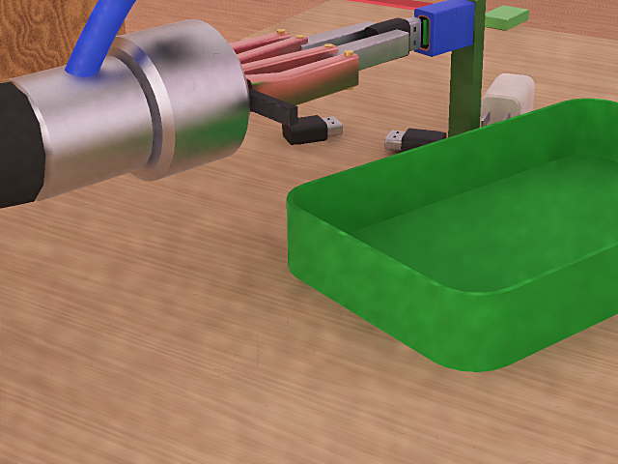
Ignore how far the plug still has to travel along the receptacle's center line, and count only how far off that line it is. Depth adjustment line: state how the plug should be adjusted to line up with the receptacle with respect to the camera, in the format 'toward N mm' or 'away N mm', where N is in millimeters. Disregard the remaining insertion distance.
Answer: toward 2.1 mm

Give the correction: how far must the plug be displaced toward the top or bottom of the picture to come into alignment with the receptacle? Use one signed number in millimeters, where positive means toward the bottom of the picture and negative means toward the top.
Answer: +1.1 mm
